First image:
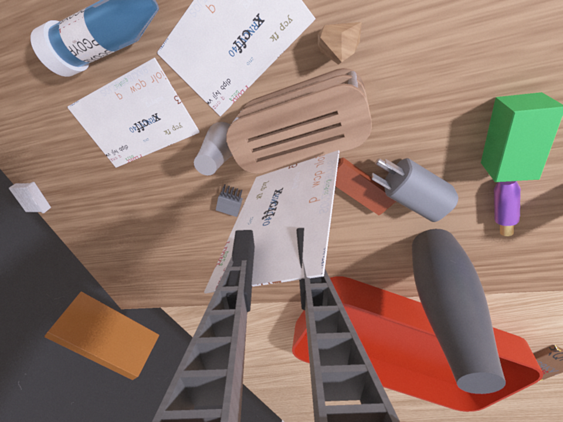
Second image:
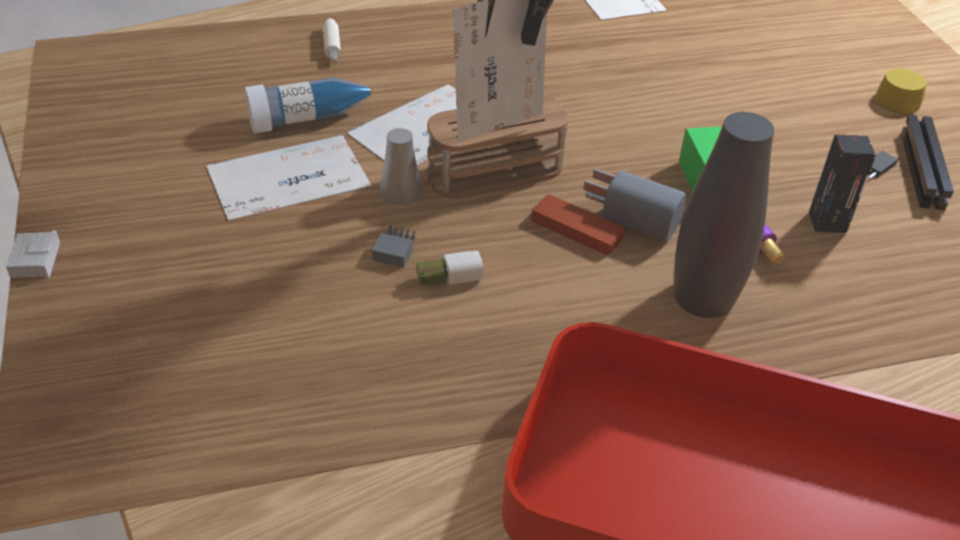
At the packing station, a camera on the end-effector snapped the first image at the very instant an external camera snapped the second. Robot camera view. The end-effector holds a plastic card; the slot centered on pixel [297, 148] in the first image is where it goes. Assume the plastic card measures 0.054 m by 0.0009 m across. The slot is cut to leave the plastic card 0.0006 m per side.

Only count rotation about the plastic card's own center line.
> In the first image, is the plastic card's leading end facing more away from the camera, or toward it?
Away
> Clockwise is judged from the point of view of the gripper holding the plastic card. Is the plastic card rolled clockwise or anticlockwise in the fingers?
Anticlockwise
